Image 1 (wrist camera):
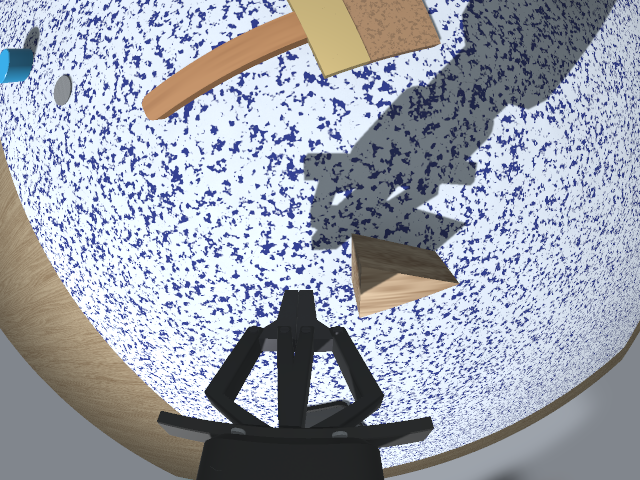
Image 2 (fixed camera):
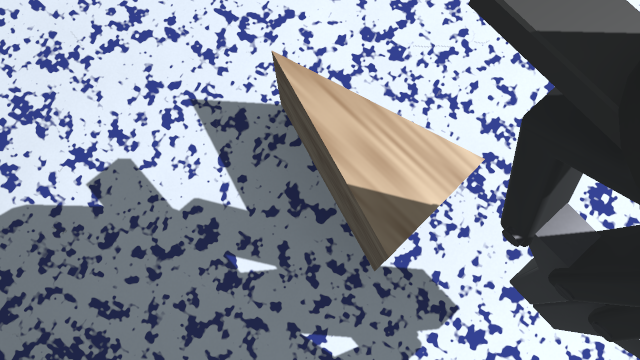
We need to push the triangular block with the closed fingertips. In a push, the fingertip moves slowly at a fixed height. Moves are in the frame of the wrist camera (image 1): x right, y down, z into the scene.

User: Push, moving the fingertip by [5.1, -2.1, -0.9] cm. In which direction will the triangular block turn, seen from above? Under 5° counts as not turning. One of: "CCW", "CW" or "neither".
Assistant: CW

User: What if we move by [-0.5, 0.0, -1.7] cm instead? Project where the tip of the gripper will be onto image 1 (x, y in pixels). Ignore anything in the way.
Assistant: [286, 302]

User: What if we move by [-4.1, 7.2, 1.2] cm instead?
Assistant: [246, 385]
